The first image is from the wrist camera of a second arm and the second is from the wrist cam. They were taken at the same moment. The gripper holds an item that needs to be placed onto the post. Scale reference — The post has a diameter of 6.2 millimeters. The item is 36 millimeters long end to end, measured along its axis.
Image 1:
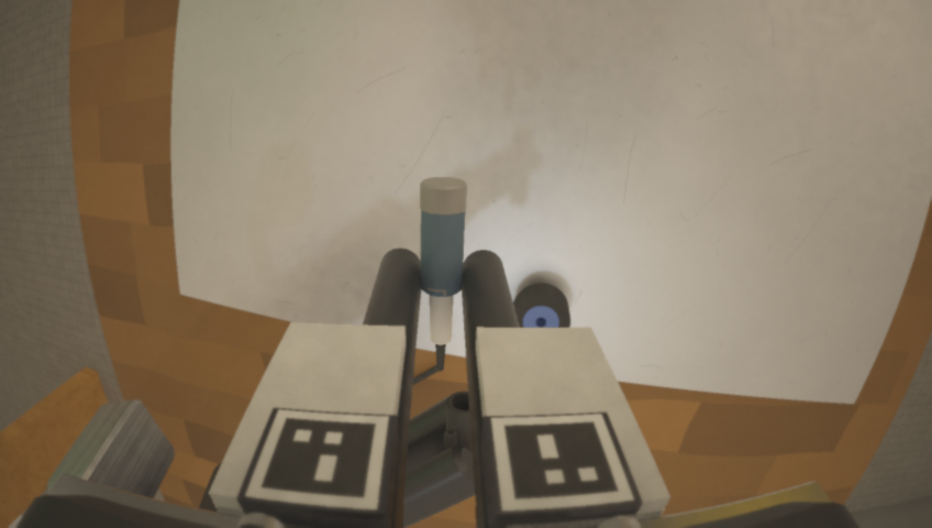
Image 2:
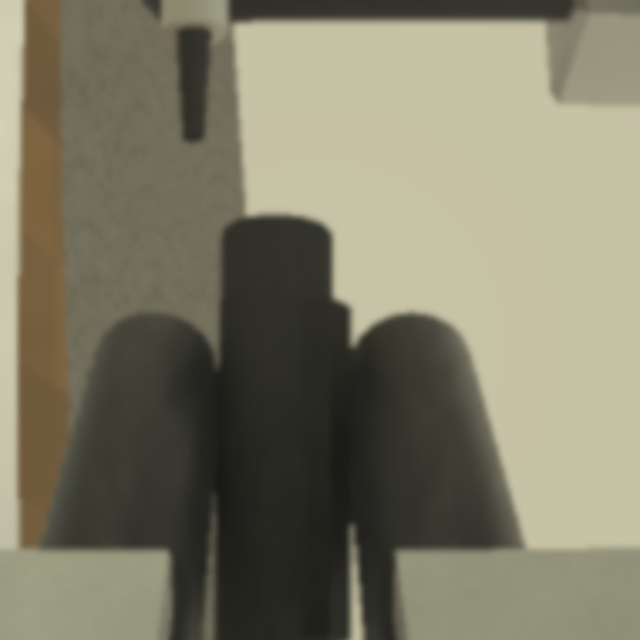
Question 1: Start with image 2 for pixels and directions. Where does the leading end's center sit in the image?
(277, 231)
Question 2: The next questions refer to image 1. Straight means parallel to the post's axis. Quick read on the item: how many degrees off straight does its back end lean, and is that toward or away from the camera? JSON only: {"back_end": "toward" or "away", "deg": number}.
{"back_end": "away", "deg": 1.8}
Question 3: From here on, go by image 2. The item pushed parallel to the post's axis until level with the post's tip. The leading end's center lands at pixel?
(275, 164)
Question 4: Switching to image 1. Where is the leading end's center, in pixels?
(464, 401)
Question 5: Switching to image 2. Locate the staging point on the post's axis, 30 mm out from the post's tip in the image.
(194, 499)
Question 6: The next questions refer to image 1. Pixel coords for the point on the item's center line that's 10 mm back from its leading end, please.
(462, 427)
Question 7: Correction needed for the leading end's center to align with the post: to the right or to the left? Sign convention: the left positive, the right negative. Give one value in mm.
+6.7
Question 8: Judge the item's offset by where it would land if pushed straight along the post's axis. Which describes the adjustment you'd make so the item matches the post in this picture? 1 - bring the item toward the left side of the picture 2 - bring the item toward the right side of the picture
1
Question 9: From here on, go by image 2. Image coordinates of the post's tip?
(193, 138)
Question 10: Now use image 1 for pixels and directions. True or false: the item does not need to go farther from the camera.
False
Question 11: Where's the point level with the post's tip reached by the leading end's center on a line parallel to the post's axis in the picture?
(464, 383)
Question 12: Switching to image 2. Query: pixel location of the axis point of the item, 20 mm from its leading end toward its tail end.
(274, 463)
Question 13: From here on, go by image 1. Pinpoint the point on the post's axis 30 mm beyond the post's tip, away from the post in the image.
(439, 446)
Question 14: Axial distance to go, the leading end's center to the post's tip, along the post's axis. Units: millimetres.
6.2 mm
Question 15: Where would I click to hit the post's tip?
(440, 369)
